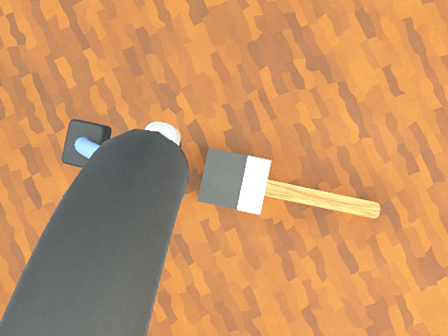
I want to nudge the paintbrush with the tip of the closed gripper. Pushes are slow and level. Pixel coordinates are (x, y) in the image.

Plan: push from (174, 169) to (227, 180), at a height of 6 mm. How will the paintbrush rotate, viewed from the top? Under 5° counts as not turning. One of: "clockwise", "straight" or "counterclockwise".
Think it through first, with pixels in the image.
In the image, it goes mostly right.
The center of mass is at (266, 187).
The push's line passes through the center of mass.
Pushing right, through the center of mass, slides it with almost no turn.
Answer: straight
